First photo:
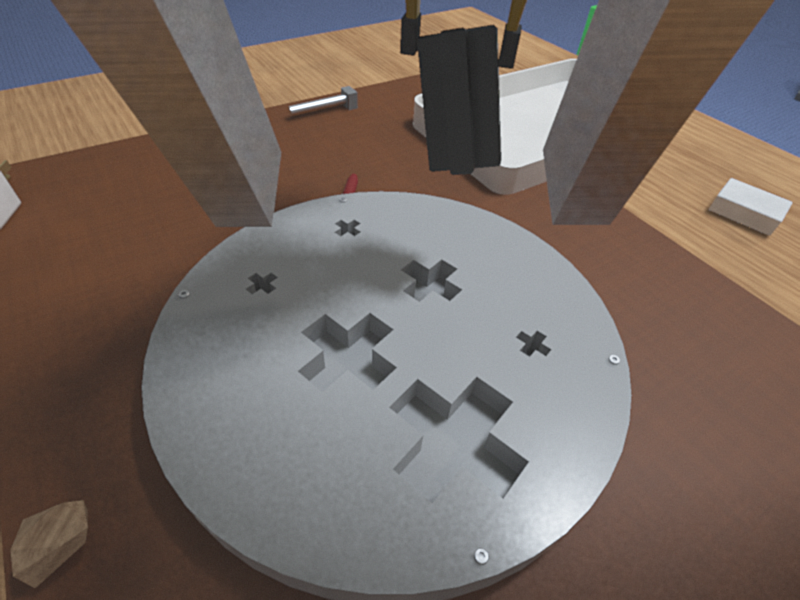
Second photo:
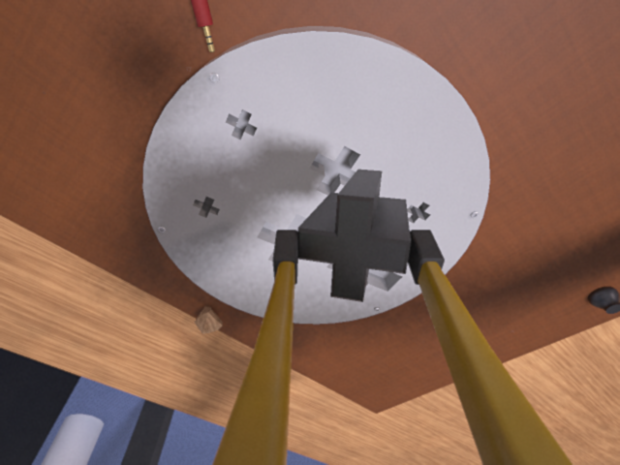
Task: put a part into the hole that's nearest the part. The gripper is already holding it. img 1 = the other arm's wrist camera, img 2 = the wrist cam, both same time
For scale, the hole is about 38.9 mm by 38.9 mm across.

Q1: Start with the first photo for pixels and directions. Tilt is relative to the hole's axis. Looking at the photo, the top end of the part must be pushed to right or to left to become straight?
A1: right
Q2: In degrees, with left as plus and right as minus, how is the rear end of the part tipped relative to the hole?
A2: +13°
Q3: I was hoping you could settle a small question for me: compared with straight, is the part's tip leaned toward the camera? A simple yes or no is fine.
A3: Yes
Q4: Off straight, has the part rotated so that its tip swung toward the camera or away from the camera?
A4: Toward the camera
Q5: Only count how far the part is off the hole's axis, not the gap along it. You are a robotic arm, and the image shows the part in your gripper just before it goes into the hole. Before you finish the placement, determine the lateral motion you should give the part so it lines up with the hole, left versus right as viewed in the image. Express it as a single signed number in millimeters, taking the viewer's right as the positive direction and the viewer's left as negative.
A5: -10.0 mm
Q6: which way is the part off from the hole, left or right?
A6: right
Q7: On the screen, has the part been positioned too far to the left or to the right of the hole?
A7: It has been positioned too far to the right.
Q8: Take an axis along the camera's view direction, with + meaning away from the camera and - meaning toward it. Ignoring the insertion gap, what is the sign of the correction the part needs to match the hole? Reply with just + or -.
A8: -
